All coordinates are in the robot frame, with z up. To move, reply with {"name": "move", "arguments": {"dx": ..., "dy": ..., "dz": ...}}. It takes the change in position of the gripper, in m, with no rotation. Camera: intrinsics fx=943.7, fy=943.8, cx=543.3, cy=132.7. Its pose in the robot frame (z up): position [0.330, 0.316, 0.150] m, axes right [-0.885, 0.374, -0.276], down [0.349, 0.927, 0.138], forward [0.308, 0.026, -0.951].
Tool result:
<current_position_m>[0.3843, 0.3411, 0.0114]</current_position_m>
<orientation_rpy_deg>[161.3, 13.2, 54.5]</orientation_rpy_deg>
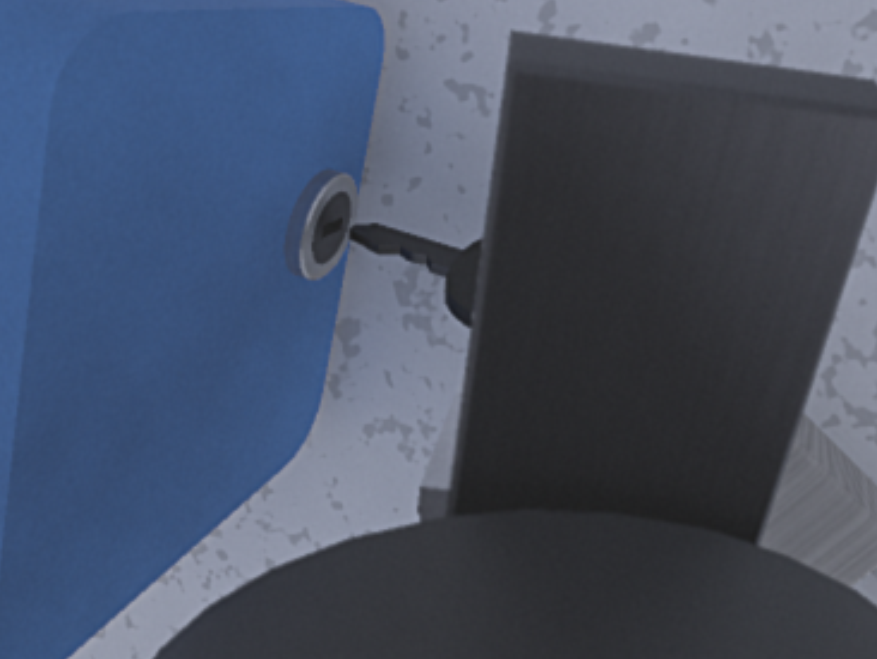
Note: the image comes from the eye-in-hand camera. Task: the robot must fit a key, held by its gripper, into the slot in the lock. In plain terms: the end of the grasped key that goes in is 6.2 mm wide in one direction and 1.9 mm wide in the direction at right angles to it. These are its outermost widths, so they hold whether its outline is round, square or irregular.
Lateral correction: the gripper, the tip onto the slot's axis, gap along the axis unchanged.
{"name": "move", "arguments": {"dx": -0.0005, "dy": -0.0008, "dz": 0.0035}}
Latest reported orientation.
[161.3, 13.2, 54.5]
